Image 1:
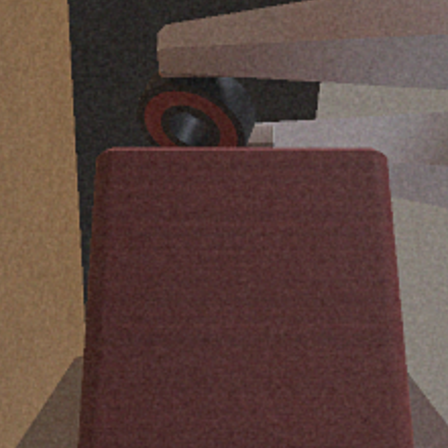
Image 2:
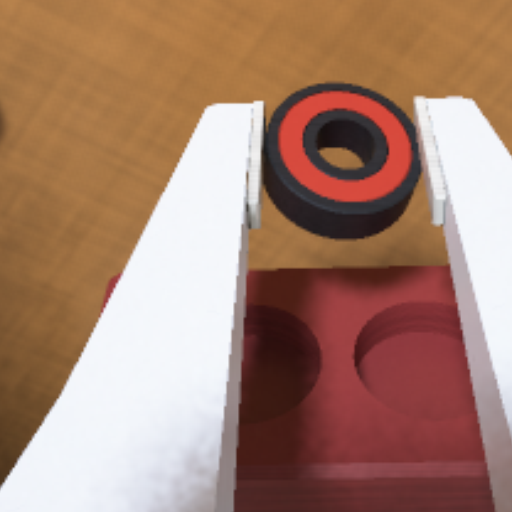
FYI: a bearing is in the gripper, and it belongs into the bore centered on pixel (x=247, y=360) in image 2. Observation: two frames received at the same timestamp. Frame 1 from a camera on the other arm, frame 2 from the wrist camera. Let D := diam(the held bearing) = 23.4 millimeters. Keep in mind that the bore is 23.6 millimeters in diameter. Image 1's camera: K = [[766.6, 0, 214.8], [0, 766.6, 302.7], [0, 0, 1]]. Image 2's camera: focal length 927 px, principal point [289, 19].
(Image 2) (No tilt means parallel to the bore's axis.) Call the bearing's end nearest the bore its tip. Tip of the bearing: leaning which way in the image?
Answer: Left
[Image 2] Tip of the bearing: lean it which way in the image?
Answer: Right
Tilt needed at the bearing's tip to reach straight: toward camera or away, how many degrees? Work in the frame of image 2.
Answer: Toward, 19°
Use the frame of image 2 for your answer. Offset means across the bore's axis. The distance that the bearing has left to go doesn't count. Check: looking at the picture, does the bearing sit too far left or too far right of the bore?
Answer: Too far right
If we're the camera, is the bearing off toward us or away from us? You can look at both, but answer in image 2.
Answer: away from us
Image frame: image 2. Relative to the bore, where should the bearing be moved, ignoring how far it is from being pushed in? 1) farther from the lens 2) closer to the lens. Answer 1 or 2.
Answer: 2
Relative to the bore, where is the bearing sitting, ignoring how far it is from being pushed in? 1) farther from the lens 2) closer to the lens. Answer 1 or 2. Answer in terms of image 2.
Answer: 1
